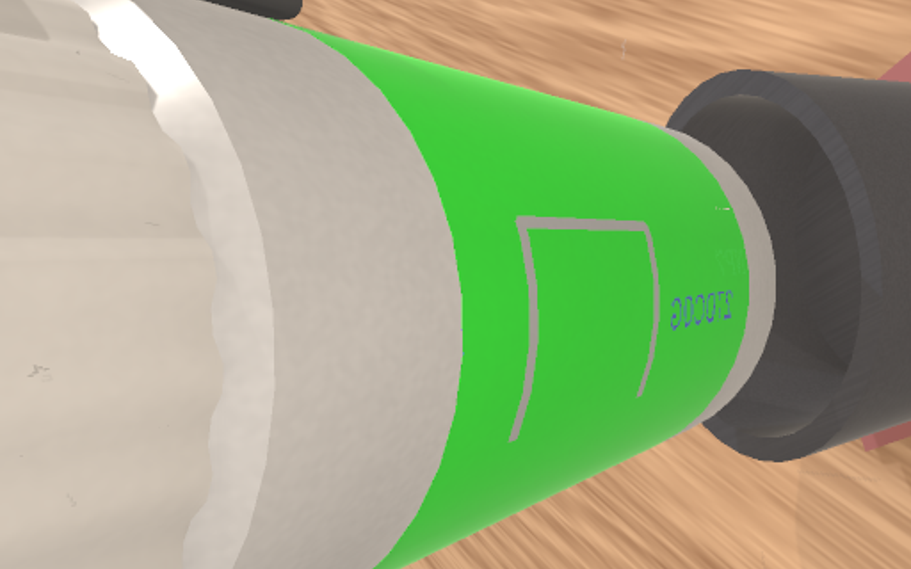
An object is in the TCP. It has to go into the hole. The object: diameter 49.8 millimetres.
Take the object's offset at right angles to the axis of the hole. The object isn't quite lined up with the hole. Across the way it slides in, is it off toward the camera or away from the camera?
away

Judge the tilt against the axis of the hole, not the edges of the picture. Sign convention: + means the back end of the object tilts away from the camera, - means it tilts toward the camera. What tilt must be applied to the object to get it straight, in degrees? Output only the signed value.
+30.1

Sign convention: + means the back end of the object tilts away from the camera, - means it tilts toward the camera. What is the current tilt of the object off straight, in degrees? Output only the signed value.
-30.1

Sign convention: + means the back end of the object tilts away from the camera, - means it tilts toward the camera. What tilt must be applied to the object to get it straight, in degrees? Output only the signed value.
+30.1
